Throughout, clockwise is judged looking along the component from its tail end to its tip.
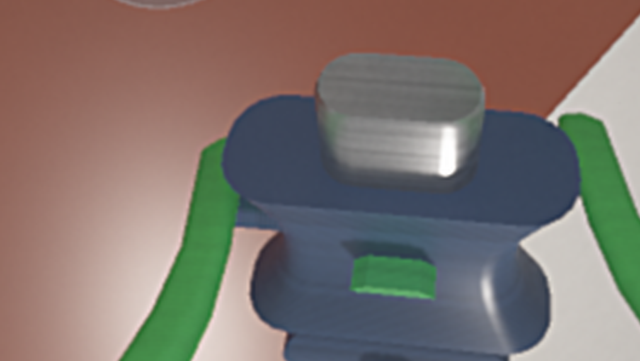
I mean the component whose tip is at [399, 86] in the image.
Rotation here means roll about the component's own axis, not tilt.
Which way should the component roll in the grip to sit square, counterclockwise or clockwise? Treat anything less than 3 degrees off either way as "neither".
clockwise
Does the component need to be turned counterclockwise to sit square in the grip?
no
